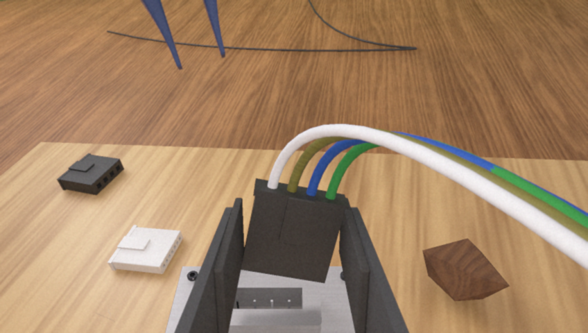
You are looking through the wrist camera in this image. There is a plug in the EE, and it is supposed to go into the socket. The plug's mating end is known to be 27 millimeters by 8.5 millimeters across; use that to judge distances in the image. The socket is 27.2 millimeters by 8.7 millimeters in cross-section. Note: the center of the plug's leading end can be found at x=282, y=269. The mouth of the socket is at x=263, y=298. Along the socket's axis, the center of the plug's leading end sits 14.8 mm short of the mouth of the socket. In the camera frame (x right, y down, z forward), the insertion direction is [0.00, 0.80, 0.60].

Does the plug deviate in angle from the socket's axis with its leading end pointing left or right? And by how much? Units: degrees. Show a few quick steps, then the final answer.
Leading end at x=282, y=269
20 mm back along its center line: x=295, y=215
If it were straight, that would be at x=282, y=225
The difference has a component of 14.9 px right
At about 3.3 px/mm, that's 14.9 / 3.3 = 4.5 mm
Its tail end leans asin(4.5 / 20) = 13° that way, so its leading end points left
Final answer: left, 13°
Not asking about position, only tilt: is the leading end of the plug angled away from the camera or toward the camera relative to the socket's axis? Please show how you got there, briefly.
Leading end at x=282, y=269
20 mm back along its center line: x=295, y=215
If it were straight, that would be at x=282, y=225
The difference has a component of 12.7 px away from the camera
At about 2.33 px/mm, that's 12.7 / 2.33 = 5.5 mm
Its tail end leans asin(5.5 / 20) = 16° that way, so its leading end points toward the camera
Final answer: toward
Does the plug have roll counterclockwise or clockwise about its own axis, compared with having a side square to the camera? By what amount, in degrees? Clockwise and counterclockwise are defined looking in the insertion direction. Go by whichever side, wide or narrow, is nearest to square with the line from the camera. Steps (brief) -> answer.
Across its leading end, its midline runs from x=241, y=262 to x=323, y=276
Square to the camera, that would run from x=242, y=259 to x=323, y=279
So it's rolled about 8° counterclockwise
Final answer: counterclockwise, 8°
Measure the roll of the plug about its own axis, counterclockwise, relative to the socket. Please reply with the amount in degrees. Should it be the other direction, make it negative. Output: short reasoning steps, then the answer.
Across its leading end, its midline runs from x=241, y=262 to x=323, y=276
Matched to the socket, that would run from x=241, y=262 to x=323, y=276
So it's rolled about 0°
Final answer: 0
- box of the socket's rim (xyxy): [221, 287, 302, 309]
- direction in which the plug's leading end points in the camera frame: [-0.21, 0.92, 0.32]
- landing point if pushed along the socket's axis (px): x=283, y=297
